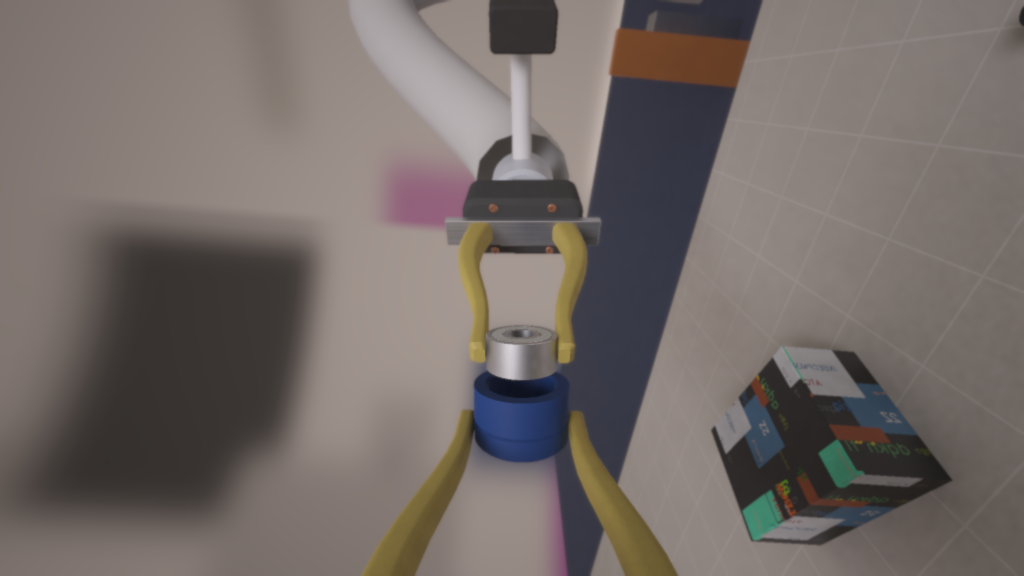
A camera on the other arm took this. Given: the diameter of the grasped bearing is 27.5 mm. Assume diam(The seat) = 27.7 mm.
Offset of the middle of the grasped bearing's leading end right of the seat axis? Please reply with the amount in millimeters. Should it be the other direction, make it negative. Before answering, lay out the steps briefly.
Leading end at [521, 366], seat at [521, 382]
Gap along the axis ≈ 9.2 mm
Pushed straight in, it lands at [521, 388]
Its miss has a component of 0.1 px right
Scale that way ≈ 2.5 px/mm
Offset = 0.1 / 2.5 = 0.0 mm
Answer: 0.0
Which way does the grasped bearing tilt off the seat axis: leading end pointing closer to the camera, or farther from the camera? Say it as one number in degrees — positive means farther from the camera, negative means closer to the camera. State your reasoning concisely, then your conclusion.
If it were straight, the grasped bearing would be seen about 69° from end-on
It's seen about 70° from end-on
Its back end leans 70 - 69 = 1° farther from the camera, so its leading end points closer to the camera
Answer: -1
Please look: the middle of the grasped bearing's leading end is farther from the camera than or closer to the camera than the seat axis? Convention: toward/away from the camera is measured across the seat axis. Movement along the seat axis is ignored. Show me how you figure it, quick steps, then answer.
Leading end at [521, 366], seat at [521, 382]
Gap along the axis ≈ 9.2 mm
Pushed straight in, it lands at [521, 388]
Its miss has a component of 6.5 px closer to the camera
Scale that way ≈ 1.01 px/mm
Offset = 6.5 / 1.01 = 6.4 mm
Answer: closer
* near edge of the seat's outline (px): [521, 396]
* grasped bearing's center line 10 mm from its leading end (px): [521, 341]
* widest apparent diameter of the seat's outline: 68 px
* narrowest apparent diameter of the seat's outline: 27 px
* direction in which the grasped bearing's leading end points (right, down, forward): [0.00, 0.99, 0.16]
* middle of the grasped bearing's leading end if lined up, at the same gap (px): [521, 360]
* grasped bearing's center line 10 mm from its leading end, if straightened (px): [521, 341]
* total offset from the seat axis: 6.4 mm
